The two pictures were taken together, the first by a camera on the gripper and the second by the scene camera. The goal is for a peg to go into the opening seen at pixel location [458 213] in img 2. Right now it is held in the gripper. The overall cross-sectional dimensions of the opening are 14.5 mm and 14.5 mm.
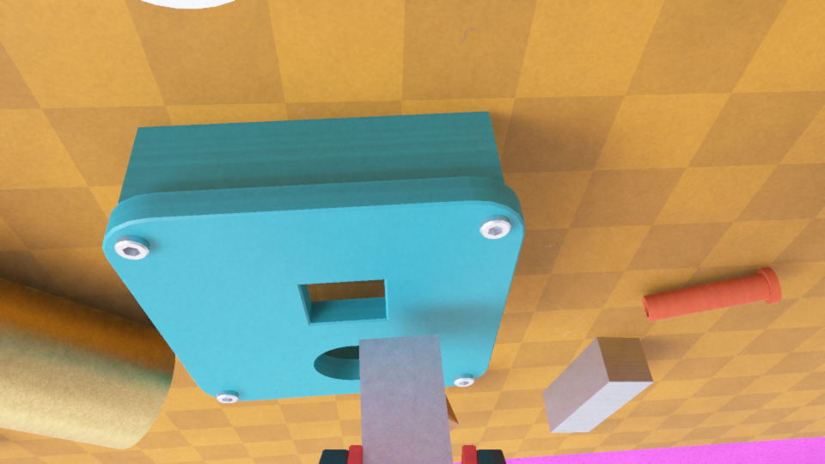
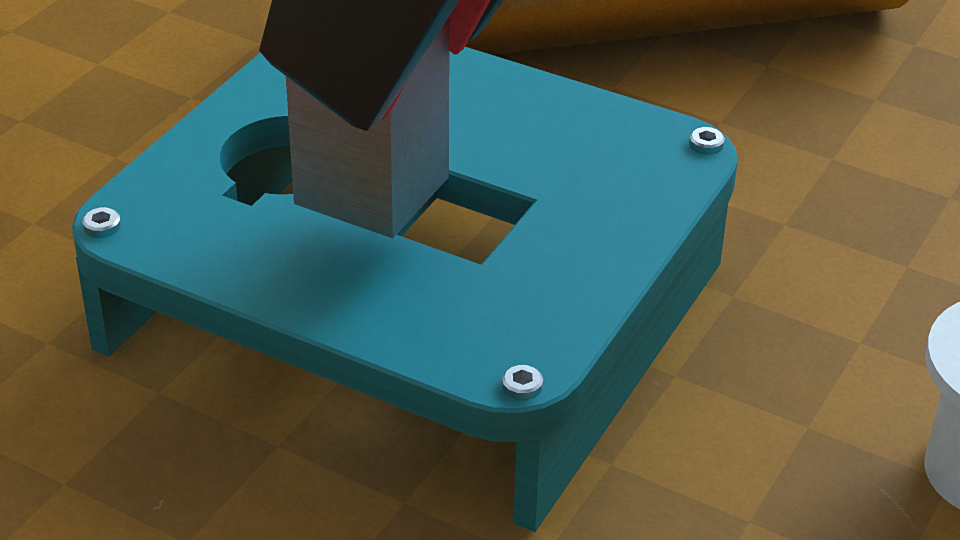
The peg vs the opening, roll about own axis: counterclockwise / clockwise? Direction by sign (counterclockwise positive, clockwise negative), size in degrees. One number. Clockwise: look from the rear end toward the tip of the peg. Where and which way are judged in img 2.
1
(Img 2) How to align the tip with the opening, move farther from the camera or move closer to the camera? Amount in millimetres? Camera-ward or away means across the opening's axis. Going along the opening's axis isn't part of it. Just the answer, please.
4.4 mm farther
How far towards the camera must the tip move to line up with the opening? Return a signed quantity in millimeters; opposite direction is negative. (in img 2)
-4.4
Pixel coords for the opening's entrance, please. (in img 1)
(345, 303)
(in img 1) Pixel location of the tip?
(399, 353)
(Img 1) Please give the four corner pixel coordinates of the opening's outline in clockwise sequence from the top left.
(299, 285), (384, 280), (386, 320), (310, 325)
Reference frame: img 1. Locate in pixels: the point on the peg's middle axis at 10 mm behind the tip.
(403, 406)
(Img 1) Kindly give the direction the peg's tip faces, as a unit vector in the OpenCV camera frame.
[-0.08, -0.81, 0.59]
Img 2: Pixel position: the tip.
(372, 190)
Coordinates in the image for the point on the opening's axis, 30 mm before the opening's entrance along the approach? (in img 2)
(459, 13)
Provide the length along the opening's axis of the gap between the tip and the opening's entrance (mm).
7.2
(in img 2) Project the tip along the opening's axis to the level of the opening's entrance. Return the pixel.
(373, 235)
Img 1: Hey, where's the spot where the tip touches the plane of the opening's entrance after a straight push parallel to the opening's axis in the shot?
(397, 319)
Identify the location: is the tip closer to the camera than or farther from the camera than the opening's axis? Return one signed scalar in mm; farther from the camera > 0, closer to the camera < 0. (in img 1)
6.9
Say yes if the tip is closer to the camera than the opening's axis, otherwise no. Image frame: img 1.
No
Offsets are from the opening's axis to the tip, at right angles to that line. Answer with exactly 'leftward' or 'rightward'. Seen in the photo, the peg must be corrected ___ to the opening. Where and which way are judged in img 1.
leftward
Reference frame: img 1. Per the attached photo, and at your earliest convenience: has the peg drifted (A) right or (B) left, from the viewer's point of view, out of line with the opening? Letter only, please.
A
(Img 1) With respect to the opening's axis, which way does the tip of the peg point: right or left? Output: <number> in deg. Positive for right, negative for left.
0
